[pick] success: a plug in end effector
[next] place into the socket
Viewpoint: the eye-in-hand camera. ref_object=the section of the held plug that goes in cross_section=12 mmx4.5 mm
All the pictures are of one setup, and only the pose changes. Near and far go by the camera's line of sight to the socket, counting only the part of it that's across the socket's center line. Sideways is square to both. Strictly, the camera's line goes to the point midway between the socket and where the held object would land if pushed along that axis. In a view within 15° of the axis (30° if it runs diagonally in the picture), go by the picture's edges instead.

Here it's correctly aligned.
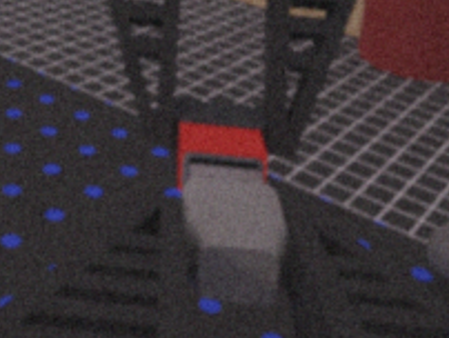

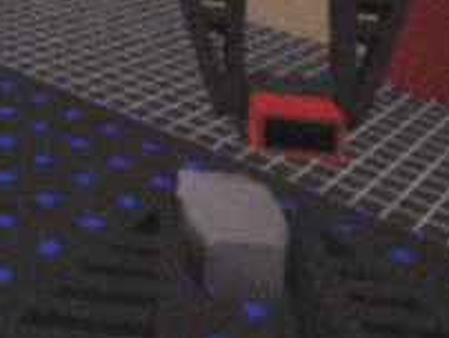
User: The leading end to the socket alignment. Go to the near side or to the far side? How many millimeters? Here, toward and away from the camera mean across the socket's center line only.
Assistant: Near side, 2.6 mm
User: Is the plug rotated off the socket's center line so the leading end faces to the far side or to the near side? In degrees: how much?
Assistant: Near side, 1.7°
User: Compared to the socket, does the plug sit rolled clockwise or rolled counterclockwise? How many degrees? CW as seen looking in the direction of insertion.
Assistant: 0.0°
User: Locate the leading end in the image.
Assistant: (212, 185)
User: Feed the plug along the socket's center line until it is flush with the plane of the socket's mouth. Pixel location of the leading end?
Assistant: (211, 177)

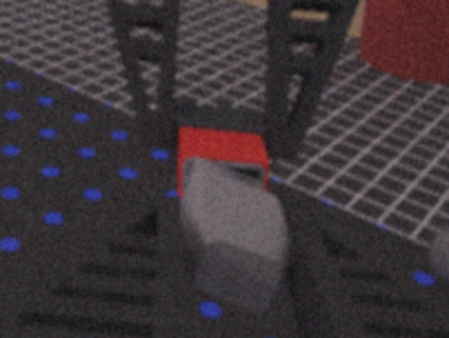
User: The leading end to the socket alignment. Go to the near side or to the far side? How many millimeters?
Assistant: 0.0 mm
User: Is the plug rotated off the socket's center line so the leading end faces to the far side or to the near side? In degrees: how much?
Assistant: 0.0°
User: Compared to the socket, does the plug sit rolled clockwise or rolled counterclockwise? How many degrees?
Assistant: Clockwise, 15.2°
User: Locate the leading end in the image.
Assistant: (223, 179)
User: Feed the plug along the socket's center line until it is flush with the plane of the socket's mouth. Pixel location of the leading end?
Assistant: (223, 179)

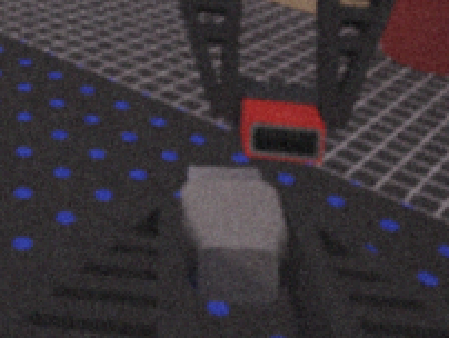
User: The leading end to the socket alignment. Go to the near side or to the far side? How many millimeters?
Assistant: Far side, 4.9 mm
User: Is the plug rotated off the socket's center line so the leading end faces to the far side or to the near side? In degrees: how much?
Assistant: Near side, 0.2°
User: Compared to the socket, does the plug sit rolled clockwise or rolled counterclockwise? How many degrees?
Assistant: Counterclockwise, 4.0°
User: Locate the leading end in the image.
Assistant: (223, 179)
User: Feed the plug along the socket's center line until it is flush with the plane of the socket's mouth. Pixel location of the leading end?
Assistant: (217, 129)

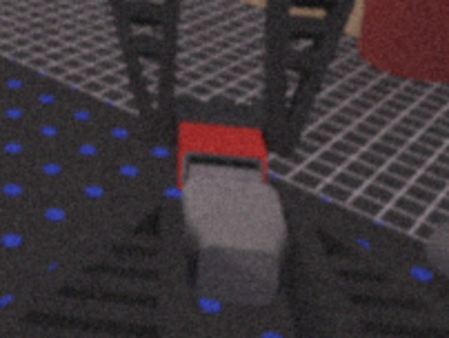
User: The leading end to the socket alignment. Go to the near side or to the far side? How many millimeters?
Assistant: 0.0 mm
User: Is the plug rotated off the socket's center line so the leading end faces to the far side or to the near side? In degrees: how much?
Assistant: 0.0°
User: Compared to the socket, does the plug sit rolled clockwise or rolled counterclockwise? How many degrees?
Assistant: 0.0°
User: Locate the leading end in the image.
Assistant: (223, 179)
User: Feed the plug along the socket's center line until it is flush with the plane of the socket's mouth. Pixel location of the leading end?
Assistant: (222, 172)

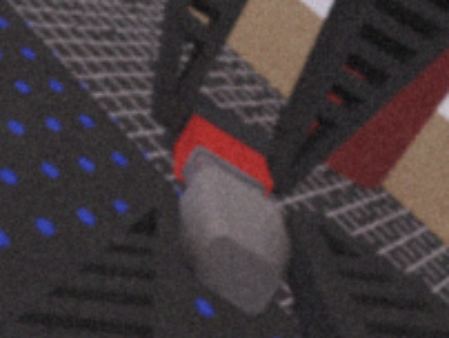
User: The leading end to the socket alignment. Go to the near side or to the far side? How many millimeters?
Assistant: Far side, 0.1 mm
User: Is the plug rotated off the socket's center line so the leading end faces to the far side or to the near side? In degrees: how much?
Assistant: Far side, 0.6°
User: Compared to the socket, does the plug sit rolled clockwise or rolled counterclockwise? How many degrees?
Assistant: 0.0°
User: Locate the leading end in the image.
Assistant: (223, 181)
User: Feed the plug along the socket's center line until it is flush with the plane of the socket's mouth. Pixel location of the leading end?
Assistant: (223, 180)

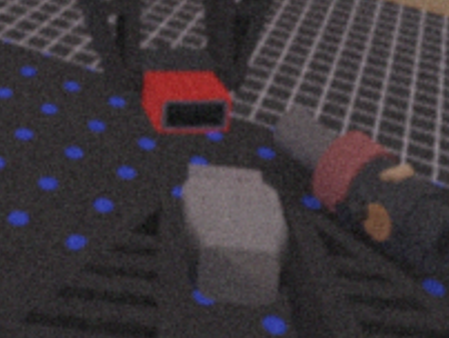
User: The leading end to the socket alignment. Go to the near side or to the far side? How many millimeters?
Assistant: Far side, 2.6 mm
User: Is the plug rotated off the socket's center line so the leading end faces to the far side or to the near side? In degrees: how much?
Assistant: Far side, 14.7°
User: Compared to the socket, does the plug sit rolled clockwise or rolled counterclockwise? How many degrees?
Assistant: 0.0°
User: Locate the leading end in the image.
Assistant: (223, 179)
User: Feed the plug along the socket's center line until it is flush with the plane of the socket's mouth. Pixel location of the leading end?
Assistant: (179, 111)

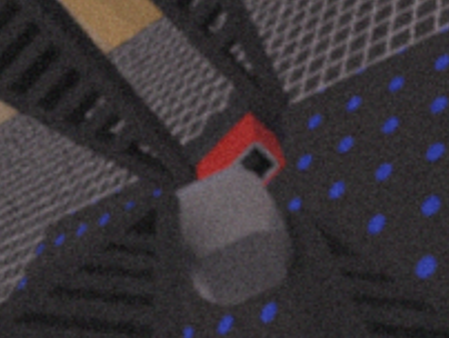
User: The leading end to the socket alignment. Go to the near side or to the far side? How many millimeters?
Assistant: Far side, 3.4 mm
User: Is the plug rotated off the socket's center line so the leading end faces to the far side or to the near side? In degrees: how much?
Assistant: Far side, 3.8°
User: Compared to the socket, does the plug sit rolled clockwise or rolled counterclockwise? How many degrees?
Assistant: Clockwise, 22.9°
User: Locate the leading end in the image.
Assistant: (213, 188)
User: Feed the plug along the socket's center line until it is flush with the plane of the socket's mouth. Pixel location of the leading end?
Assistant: (210, 163)
